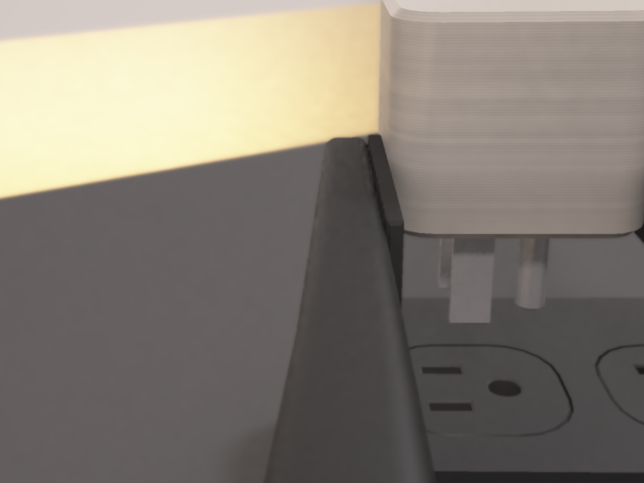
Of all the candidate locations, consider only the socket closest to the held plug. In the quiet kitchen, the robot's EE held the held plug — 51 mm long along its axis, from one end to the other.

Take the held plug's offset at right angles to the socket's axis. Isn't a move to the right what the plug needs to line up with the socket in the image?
No

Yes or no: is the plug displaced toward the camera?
Yes

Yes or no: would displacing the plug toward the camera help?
No

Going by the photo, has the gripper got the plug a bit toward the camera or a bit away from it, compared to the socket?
A bit toward the camera, 14 mm.
